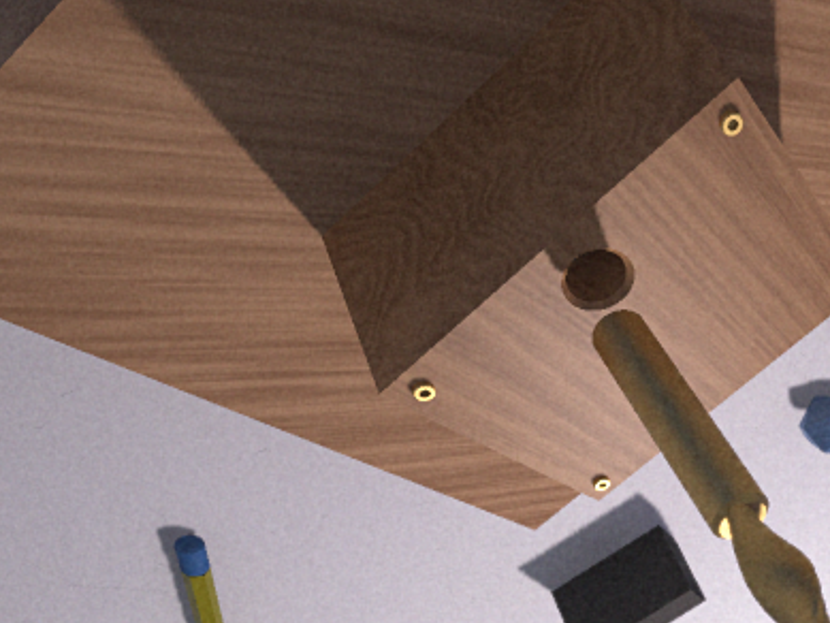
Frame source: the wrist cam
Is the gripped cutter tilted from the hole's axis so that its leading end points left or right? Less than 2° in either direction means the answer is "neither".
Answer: Left

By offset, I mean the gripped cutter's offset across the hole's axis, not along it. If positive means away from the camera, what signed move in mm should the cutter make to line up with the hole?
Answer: -4.6 mm

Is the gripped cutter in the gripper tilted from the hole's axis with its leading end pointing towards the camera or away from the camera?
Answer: Away

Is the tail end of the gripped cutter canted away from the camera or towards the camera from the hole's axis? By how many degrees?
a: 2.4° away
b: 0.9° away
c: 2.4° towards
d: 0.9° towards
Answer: c
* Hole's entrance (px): (598, 280)
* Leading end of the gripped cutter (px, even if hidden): (616, 330)
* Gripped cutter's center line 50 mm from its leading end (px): (734, 506)
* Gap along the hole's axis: 0.0091 m
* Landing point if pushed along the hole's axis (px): (600, 300)
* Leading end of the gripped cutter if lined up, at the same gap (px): (615, 310)
